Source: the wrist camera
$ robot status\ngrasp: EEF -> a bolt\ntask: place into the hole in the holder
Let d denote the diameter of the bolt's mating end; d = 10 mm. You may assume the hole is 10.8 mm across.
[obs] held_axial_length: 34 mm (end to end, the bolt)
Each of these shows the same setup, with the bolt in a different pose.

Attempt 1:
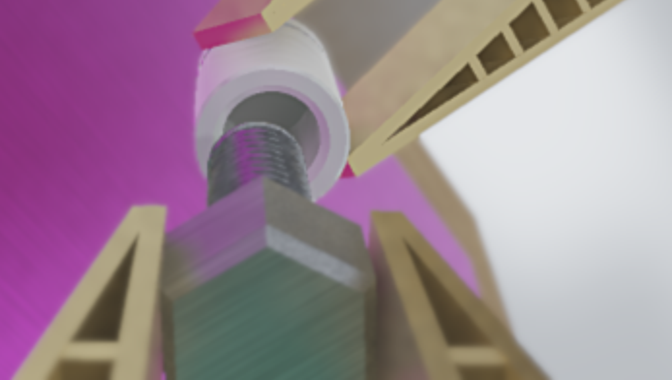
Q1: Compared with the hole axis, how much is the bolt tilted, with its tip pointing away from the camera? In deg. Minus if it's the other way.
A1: -1
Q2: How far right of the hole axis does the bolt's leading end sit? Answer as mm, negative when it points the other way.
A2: -2
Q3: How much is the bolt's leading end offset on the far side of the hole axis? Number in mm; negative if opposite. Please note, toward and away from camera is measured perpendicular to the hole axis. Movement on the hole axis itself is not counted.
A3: -1
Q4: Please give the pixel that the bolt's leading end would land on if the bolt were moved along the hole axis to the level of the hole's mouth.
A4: x=254, y=133
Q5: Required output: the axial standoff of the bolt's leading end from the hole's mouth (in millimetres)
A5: 10 mm

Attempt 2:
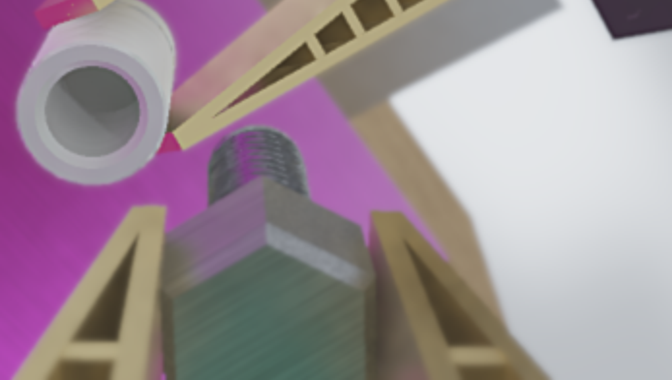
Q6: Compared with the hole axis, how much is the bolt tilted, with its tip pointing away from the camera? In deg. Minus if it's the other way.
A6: 0
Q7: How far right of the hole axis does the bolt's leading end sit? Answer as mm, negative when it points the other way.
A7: 18
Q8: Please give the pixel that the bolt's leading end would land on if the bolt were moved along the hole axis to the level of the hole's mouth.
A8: x=252, y=117
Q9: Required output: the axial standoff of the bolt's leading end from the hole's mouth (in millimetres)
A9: 16 mm

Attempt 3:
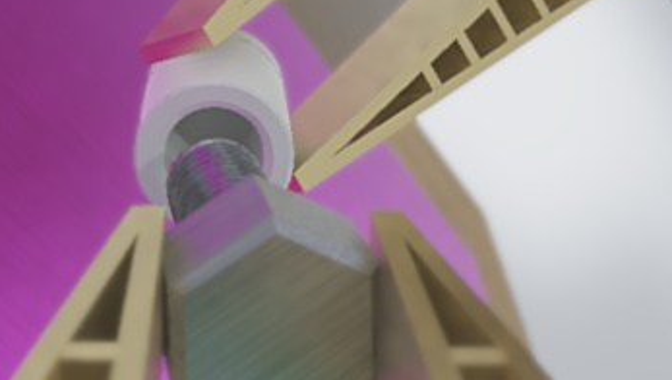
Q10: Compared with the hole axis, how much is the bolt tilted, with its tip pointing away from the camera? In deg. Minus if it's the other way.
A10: 4
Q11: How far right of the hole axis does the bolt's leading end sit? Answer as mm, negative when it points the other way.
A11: 0
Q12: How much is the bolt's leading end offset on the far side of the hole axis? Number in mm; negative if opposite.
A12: 0
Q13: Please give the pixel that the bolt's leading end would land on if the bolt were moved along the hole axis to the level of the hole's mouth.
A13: x=214, y=158
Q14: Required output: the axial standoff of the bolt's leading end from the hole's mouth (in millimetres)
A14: 7 mm

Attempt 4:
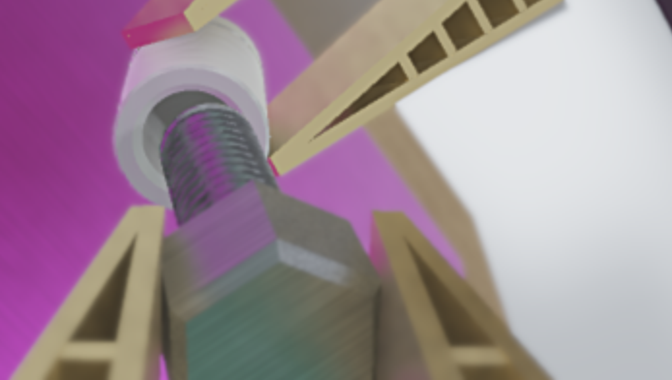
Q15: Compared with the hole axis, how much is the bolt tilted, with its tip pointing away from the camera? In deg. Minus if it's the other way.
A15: -5
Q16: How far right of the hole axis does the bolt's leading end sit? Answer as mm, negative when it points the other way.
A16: 2
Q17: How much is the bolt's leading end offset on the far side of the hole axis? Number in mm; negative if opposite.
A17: -3
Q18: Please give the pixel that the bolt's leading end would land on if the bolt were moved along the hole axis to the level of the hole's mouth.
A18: x=209, y=112
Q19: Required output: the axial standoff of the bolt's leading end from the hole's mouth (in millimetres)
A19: 11 mm
